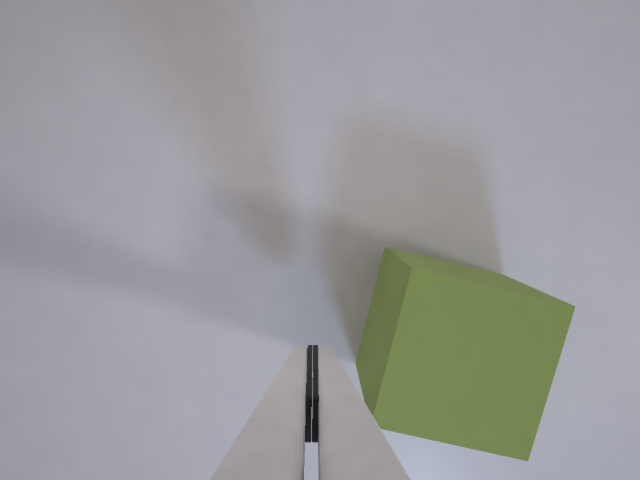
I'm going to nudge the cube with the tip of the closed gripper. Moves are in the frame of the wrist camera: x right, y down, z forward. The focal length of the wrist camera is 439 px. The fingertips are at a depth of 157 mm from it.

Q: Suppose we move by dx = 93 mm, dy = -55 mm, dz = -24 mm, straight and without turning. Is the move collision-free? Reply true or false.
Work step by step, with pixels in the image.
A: Path of the gripper's tip: [312, 361] to [619, 201]
Height above the table: 38 mm to 57 mm
After 19 mm, a finger hits the cube at [386, 369].
Answer: false

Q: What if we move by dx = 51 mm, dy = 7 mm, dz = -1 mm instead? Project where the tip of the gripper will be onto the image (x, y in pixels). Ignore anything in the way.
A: [457, 381]

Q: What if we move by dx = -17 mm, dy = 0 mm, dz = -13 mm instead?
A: [259, 372]
